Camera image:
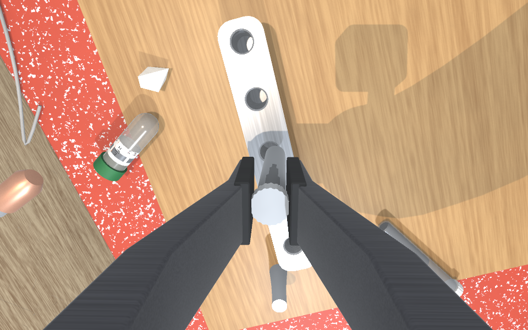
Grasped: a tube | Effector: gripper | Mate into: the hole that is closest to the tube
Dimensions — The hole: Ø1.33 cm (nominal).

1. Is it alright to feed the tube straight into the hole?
Not yet. Swing the tube's rear end 2° right, pivoting on its tip. Move the tube 3.5 mm left. Then guide it straight in.
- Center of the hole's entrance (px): (269, 152)
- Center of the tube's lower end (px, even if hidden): (275, 154)
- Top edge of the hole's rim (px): (269, 142)
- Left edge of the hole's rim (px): (259, 152)
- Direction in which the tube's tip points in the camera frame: [0.06, -0.25, 0.97]
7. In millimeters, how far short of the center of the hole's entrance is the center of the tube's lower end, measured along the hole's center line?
Hard to tell from nearly end-on: about 0 to 15 mm. A side view would settle it.
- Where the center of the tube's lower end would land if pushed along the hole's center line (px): (275, 151)
